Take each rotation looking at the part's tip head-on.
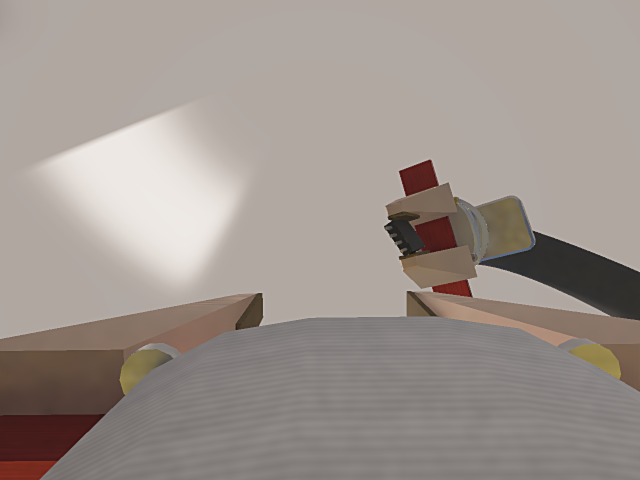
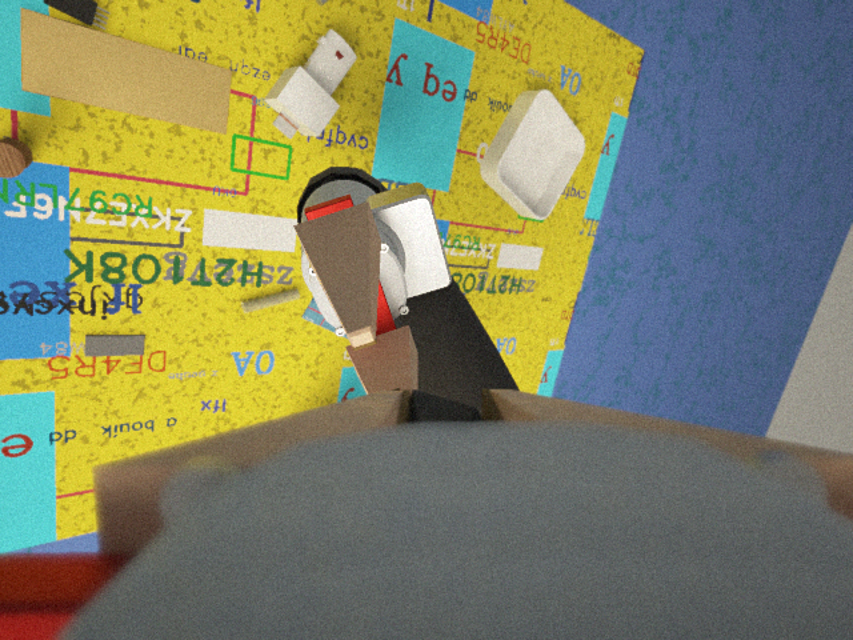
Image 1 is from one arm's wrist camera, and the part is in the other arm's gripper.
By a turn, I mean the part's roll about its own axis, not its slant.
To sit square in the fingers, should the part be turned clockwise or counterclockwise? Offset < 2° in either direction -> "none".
Clockwise
